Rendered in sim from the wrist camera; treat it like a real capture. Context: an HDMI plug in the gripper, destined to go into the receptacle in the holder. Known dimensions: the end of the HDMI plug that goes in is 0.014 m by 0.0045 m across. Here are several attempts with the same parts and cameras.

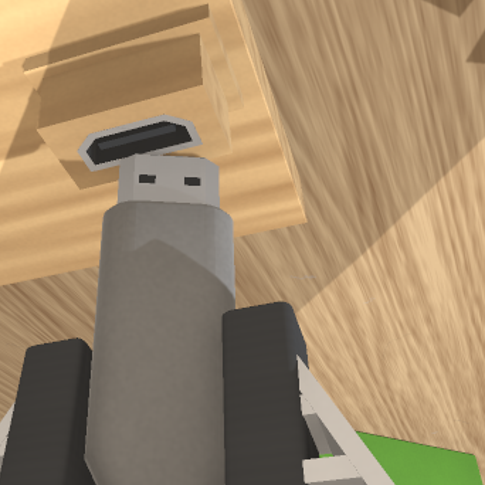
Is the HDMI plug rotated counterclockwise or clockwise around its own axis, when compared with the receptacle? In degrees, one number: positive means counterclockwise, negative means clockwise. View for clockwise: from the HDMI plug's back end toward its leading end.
-24
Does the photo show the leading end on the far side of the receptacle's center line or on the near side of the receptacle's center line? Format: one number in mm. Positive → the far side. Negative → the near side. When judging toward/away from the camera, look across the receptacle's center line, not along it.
4
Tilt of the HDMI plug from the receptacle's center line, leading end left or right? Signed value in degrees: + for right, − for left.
2
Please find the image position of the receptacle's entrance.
(136, 141)
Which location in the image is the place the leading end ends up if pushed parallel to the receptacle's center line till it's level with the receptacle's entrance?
(169, 160)
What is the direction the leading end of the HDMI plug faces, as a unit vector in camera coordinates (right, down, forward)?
[0.03, -0.85, 0.52]

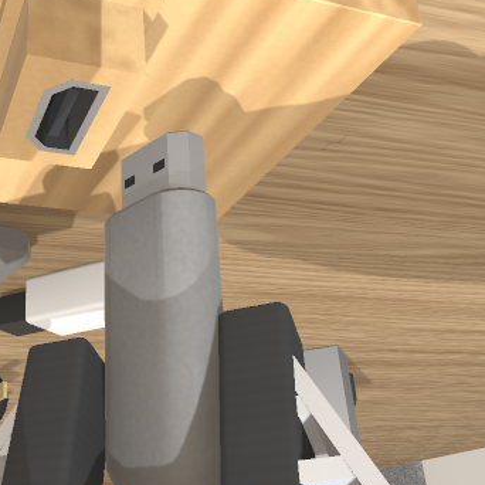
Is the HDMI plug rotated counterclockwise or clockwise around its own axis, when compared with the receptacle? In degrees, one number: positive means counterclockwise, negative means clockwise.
-19
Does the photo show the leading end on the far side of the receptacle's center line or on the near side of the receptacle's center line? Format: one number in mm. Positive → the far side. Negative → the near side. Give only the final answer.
8
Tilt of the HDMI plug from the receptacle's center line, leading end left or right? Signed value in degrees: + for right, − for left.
1
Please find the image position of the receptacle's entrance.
(63, 119)
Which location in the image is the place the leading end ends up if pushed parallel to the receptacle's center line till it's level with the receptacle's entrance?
(155, 147)
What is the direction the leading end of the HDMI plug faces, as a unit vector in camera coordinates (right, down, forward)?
[-0.03, -0.92, 0.39]

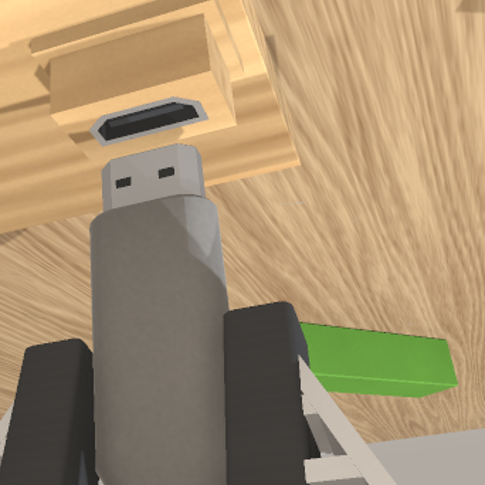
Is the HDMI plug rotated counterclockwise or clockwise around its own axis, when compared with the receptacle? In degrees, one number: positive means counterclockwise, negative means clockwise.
0
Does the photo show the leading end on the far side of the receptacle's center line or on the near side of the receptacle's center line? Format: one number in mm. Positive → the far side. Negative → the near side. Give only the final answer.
0
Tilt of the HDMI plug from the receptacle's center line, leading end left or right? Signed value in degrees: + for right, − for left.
0
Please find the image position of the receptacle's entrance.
(145, 120)
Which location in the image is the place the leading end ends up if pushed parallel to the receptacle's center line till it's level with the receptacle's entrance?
(145, 120)
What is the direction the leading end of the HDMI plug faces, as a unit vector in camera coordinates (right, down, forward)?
[-0.07, -0.88, 0.46]

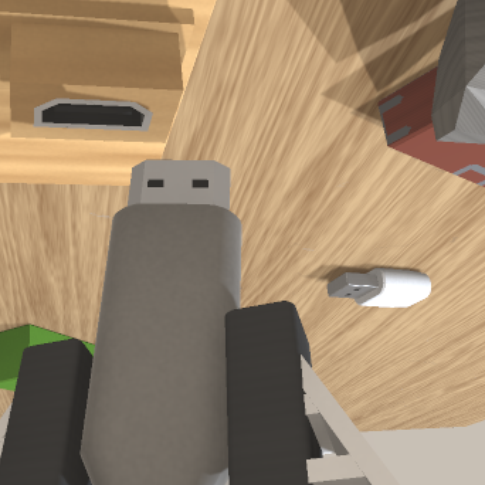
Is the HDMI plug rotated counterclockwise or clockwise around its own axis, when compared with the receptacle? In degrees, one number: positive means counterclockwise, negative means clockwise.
15
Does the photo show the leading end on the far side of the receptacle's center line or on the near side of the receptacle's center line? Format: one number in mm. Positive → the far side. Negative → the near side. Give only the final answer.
3
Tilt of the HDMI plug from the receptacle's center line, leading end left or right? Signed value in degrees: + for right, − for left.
8
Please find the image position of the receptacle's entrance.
(93, 114)
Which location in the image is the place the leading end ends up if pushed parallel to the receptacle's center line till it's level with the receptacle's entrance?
(177, 121)
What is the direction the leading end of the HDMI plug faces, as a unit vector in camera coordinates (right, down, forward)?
[0.08, -0.83, 0.55]

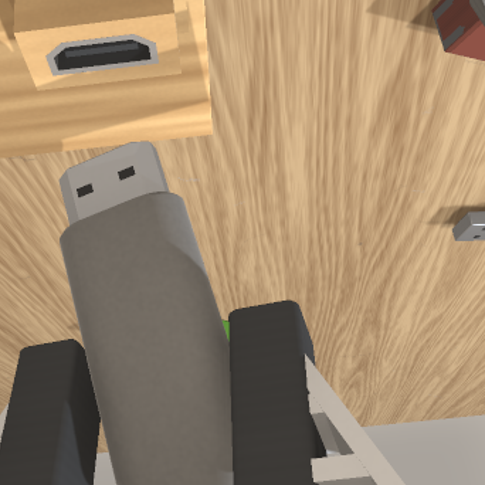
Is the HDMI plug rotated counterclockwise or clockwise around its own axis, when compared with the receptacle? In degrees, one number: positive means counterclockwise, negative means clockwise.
14
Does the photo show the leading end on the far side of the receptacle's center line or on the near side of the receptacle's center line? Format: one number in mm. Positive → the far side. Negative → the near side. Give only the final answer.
-2
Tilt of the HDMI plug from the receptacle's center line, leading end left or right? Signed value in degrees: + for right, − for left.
-12
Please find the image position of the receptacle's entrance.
(101, 54)
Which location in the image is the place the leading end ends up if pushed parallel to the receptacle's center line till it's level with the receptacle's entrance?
(100, 46)
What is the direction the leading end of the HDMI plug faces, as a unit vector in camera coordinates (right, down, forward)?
[-0.27, -0.88, 0.40]

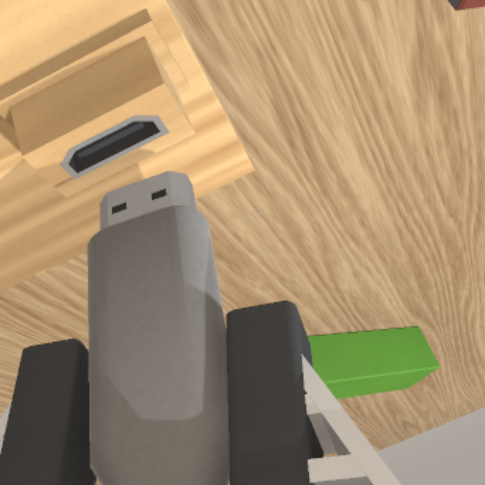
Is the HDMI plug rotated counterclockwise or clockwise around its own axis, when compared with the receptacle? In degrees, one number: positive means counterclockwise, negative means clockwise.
-1
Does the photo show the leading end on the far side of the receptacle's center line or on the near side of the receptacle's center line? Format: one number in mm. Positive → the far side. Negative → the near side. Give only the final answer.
2
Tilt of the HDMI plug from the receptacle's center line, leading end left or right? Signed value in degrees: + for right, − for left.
10
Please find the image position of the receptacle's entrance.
(111, 144)
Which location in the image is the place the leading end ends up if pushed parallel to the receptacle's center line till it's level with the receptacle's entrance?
(128, 147)
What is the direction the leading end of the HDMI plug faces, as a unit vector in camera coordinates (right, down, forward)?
[-0.08, -0.73, 0.68]

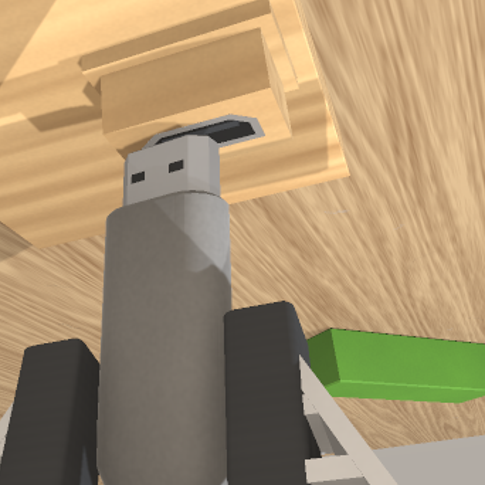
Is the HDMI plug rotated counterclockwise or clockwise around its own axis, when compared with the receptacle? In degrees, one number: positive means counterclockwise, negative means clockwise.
14
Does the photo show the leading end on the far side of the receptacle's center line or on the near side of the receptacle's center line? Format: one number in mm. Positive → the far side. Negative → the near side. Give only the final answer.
-1
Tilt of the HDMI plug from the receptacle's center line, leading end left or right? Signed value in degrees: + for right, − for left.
5
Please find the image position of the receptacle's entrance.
(200, 137)
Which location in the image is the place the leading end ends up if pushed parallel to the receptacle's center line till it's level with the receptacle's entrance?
(165, 136)
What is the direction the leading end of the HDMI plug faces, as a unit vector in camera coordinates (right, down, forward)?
[0.01, -0.92, 0.39]

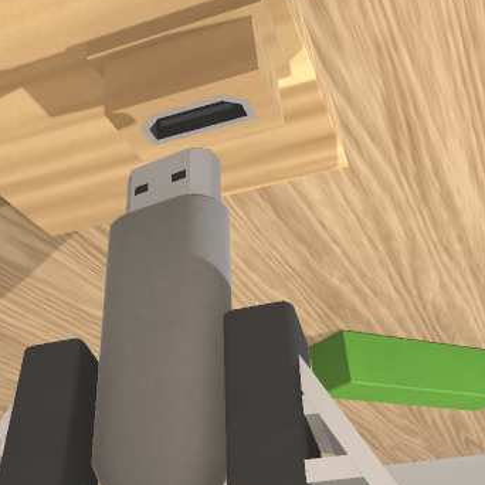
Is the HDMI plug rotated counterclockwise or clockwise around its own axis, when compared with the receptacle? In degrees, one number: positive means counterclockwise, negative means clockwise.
11
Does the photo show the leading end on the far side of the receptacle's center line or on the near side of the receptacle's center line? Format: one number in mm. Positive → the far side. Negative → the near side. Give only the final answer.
-1
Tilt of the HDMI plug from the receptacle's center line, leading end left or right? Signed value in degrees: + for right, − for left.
4
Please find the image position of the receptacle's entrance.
(195, 119)
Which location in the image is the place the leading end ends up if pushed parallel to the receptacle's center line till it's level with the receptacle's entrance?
(167, 116)
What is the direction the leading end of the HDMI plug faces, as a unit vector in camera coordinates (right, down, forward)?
[0.03, -0.85, 0.53]
